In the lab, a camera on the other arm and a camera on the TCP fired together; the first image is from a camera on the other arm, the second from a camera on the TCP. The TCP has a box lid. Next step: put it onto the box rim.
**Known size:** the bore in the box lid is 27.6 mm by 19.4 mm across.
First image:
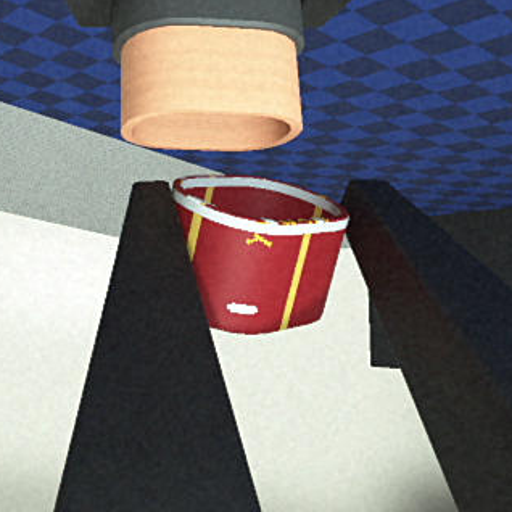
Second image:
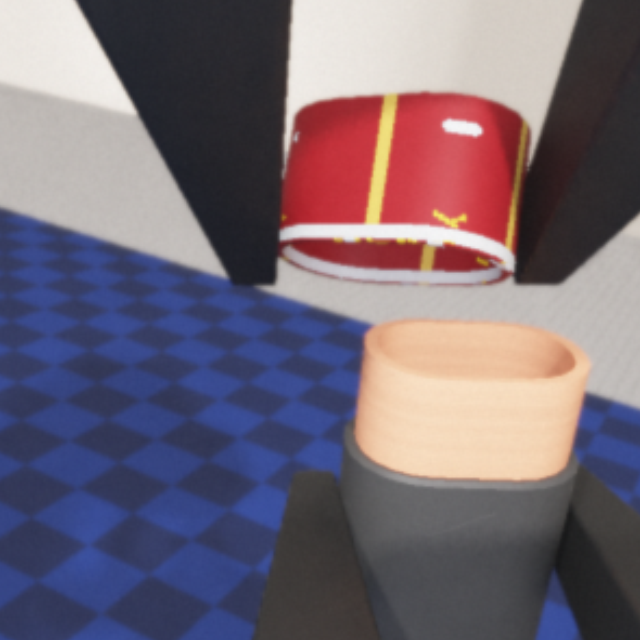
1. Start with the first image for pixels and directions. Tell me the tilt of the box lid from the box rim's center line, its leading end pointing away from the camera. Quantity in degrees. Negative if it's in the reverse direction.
-28
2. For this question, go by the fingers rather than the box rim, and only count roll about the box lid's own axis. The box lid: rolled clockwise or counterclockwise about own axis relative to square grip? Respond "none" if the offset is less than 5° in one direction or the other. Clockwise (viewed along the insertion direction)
clockwise
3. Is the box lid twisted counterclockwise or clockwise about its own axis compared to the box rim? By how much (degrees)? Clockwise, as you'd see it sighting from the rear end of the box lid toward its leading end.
32° clockwise
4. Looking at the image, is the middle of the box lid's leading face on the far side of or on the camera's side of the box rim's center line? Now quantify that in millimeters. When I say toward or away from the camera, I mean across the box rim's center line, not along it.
11 mm to the far side
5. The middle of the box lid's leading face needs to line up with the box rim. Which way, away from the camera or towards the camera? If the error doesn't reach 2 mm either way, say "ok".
towards
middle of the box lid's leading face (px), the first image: [261, 195]
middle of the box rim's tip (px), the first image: [210, 132]
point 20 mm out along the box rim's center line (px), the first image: [215, 267]
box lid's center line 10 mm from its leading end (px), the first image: [247, 254]
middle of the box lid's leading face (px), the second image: [389, 264]
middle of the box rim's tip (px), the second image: [475, 348]
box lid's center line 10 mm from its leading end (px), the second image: [400, 187]
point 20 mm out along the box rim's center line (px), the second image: [503, 185]
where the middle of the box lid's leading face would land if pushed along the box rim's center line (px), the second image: [382, 320]
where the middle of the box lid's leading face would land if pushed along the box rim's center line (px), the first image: [258, 150]
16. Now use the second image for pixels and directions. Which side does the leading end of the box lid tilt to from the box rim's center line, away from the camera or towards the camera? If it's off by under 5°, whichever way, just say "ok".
towards
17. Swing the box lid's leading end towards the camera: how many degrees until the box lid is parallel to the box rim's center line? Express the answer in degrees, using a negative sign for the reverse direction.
-31
